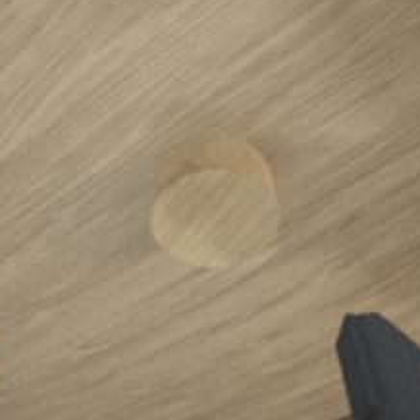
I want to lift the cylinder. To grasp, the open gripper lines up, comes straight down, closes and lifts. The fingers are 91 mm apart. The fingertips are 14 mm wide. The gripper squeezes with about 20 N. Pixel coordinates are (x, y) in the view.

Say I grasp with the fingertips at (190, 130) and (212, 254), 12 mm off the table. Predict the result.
It's held firmly, and lifts cleanly.
